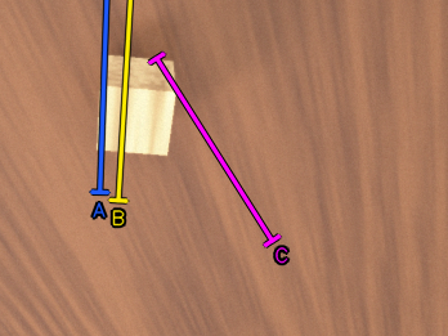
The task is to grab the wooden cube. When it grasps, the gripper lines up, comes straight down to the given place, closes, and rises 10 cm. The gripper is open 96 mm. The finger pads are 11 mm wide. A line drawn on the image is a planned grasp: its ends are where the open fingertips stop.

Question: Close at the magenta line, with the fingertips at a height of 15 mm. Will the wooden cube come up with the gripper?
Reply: No.
